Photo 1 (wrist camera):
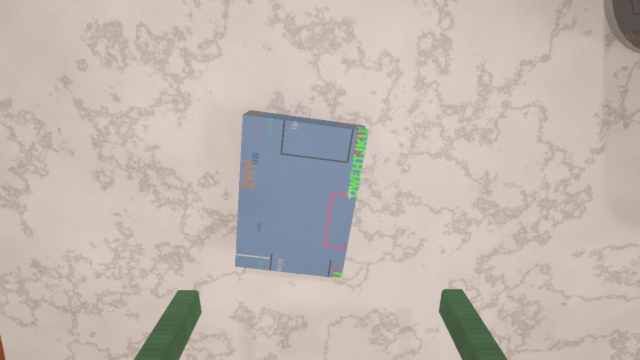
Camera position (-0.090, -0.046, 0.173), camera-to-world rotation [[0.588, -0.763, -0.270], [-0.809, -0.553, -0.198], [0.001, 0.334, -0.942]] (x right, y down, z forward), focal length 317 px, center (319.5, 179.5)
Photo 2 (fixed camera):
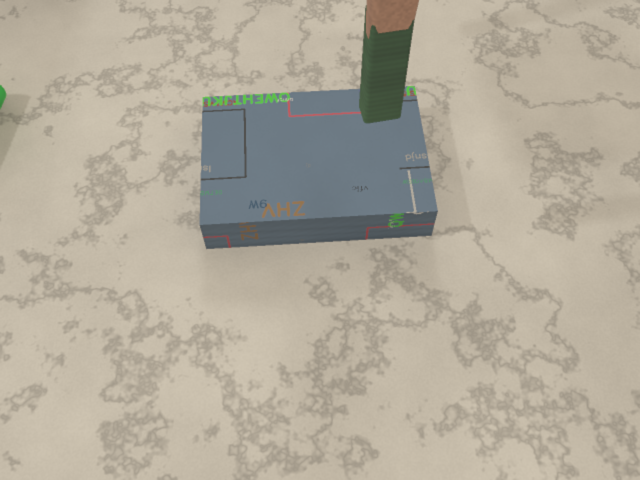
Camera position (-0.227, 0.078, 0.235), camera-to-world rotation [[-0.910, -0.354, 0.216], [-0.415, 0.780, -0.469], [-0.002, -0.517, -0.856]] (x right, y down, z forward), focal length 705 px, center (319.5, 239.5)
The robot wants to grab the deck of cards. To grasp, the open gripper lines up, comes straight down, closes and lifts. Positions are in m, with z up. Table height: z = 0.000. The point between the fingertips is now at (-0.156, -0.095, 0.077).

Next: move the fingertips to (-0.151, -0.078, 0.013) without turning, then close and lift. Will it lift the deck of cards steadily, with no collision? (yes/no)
yes

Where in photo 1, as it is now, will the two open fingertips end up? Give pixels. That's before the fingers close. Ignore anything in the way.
(219, 198) and (381, 198)

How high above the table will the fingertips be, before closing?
0.013 m

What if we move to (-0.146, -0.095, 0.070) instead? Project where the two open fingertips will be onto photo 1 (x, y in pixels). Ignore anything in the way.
(220, 271) and (450, 270)
